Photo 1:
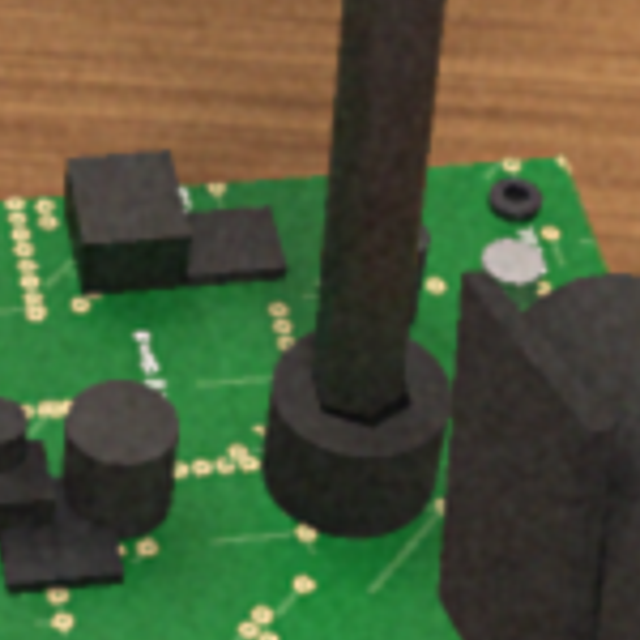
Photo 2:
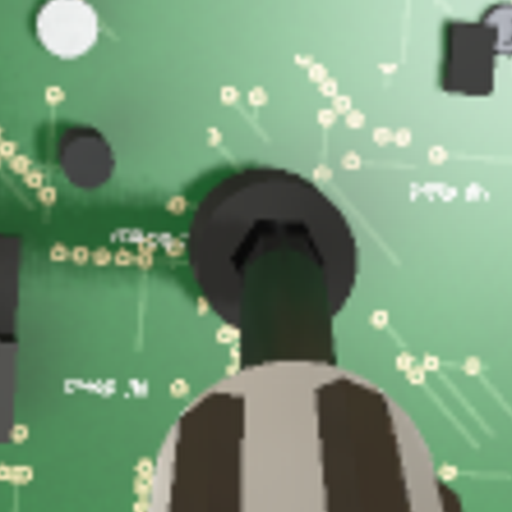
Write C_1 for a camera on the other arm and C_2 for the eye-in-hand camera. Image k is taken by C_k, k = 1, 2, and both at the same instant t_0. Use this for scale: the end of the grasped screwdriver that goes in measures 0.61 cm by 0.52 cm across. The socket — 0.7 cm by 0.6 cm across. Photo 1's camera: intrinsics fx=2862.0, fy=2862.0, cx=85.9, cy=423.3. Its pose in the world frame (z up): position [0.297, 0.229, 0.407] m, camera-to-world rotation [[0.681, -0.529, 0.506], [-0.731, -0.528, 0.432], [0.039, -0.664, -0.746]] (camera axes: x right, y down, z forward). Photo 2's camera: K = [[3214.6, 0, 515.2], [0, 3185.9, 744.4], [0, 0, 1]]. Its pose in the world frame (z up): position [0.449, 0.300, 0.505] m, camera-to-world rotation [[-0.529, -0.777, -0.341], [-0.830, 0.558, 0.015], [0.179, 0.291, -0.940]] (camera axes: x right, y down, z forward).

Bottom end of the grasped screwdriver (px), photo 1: [356, 389]
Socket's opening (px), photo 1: [361, 389]
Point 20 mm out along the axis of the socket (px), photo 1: [398, 166]
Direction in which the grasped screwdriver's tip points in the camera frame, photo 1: [-0.01, 0.73, 0.68]
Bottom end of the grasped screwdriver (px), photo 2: [282, 269]
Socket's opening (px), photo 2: [277, 261]
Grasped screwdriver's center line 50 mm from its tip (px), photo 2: [289, 402]
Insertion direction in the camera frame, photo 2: [-0.18, -0.29, 0.94]
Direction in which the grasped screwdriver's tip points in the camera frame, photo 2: [-0.08, -0.30, 0.95]
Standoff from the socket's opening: 0.4 mm
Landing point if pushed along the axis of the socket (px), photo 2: [282, 268]
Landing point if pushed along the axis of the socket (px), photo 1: [355, 393]
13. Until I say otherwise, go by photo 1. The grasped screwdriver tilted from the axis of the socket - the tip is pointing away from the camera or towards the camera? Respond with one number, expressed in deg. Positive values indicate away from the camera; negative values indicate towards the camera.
-5
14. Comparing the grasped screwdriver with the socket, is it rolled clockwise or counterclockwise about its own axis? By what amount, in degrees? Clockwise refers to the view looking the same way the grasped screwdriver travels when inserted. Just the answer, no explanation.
Counterclockwise, 4 deg
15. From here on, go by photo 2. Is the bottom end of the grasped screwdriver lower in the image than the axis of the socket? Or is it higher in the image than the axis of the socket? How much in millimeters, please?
Lower, 0.5 mm
